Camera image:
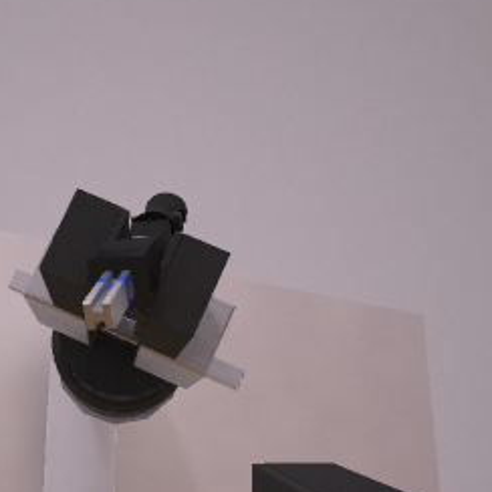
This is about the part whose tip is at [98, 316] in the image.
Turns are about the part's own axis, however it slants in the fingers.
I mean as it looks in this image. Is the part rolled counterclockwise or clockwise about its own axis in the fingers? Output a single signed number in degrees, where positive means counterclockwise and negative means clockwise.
29
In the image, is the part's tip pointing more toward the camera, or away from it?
Toward
